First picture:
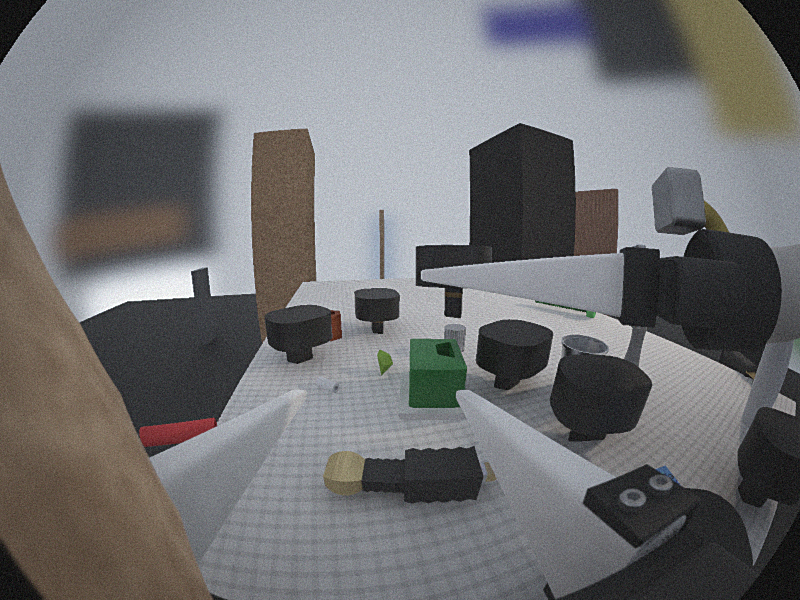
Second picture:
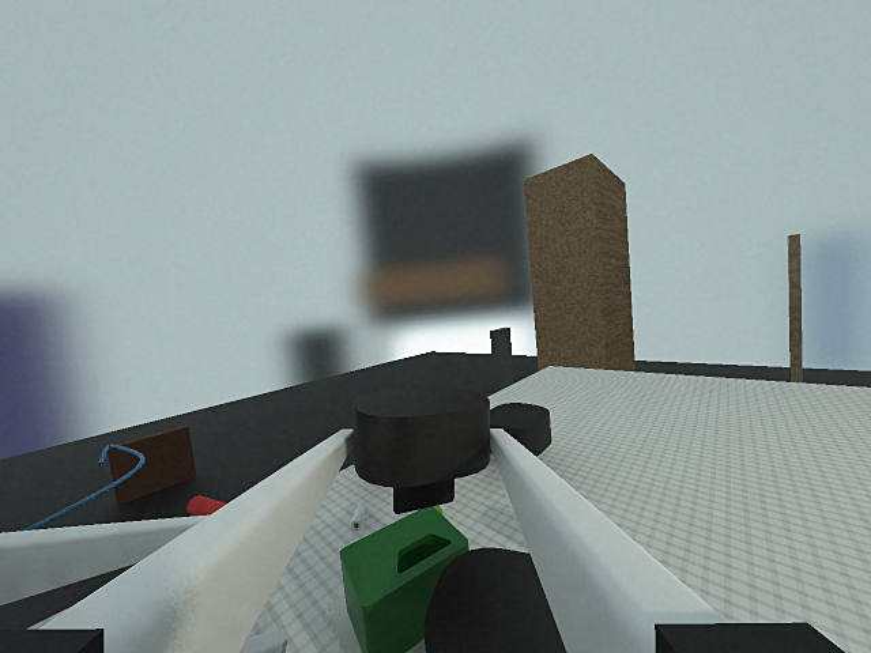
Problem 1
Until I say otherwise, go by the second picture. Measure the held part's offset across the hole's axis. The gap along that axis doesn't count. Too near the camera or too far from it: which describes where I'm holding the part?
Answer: Too near the camera.
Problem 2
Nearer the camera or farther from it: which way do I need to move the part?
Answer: Farther from it.
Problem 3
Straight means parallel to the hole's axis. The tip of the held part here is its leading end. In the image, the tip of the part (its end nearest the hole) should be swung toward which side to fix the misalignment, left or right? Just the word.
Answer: right
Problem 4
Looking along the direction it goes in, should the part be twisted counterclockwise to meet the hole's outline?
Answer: Yes.
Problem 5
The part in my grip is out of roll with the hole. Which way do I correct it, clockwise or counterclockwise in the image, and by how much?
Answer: Counterclockwise, by 12°.
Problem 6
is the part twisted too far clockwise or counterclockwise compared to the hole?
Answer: clockwise
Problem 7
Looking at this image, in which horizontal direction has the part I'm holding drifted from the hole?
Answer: To the right.
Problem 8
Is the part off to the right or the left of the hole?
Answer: It's off to the right.
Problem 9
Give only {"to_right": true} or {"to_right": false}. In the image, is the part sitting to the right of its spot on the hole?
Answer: {"to_right": true}
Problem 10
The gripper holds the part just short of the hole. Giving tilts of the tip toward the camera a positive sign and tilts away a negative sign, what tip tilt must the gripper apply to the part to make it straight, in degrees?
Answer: -3°
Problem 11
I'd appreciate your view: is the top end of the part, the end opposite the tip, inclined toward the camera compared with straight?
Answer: No
